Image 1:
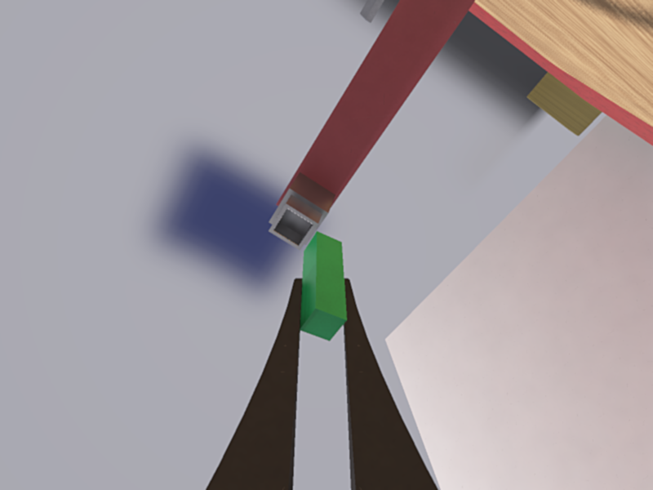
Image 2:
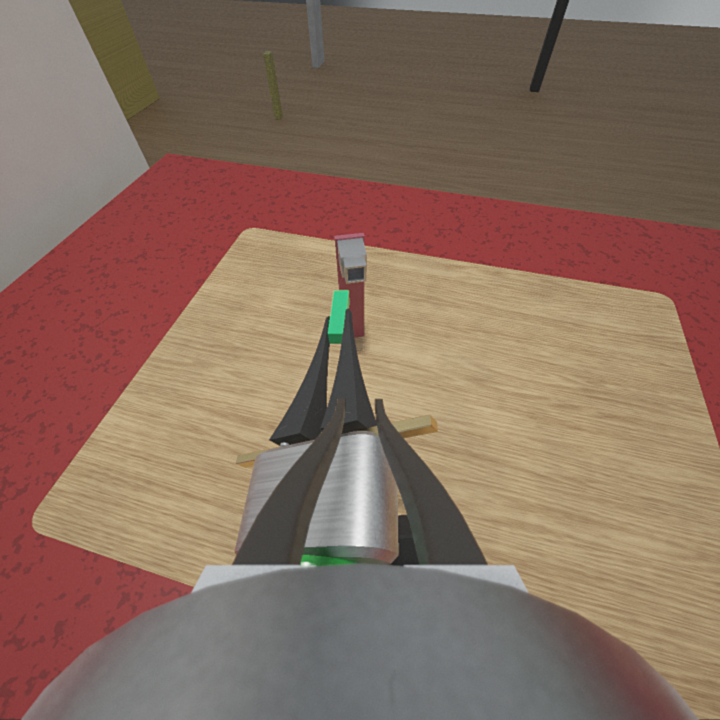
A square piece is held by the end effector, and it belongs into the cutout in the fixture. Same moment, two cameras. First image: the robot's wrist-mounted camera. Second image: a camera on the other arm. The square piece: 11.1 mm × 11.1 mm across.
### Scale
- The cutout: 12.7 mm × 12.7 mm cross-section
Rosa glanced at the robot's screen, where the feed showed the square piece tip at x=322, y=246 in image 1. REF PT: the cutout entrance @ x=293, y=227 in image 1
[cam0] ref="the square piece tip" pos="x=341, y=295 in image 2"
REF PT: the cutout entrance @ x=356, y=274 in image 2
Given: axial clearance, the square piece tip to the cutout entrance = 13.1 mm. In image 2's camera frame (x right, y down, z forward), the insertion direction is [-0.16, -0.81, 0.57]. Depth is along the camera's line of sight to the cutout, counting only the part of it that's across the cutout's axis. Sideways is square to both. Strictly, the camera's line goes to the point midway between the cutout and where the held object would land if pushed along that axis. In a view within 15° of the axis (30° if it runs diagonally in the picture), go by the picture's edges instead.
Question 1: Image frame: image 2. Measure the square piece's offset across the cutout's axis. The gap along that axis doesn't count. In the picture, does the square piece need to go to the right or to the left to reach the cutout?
It needs to go to the right.
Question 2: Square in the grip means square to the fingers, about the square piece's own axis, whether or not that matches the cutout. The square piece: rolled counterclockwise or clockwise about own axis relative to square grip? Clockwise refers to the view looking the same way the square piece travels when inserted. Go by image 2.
clockwise
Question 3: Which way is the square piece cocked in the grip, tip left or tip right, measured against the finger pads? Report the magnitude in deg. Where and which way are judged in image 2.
0 deg
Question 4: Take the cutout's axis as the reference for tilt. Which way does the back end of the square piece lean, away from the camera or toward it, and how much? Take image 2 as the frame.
Toward the camera, 2 degrees.
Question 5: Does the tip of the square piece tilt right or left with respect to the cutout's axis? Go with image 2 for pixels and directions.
right
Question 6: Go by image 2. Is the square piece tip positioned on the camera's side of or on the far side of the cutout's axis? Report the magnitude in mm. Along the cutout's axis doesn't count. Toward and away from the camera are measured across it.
far side, 6 mm
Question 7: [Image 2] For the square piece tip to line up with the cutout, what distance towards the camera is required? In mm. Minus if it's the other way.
+6
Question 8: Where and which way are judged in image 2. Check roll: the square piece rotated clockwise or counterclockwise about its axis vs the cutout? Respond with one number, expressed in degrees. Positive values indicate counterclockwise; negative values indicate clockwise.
+2
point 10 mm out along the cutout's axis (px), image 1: x=287, y=238
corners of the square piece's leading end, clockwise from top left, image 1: x=316, y=230, x=341, y=242, x=328, y=261, x=303, y=251
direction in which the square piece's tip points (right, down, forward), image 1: [0.00, -0.60, 0.80]
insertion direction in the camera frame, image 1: [0.18, -0.49, 0.85]
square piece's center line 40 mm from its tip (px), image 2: x=337, y=336
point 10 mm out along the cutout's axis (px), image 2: x=358, y=283
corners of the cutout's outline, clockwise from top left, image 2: x=347, y=269, x=364, y=267, x=364, y=279, x=348, y=281
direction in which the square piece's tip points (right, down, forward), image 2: [0.05, -0.81, 0.58]
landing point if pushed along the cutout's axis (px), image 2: x=339, y=284
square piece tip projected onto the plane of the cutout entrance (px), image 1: x=328, y=231
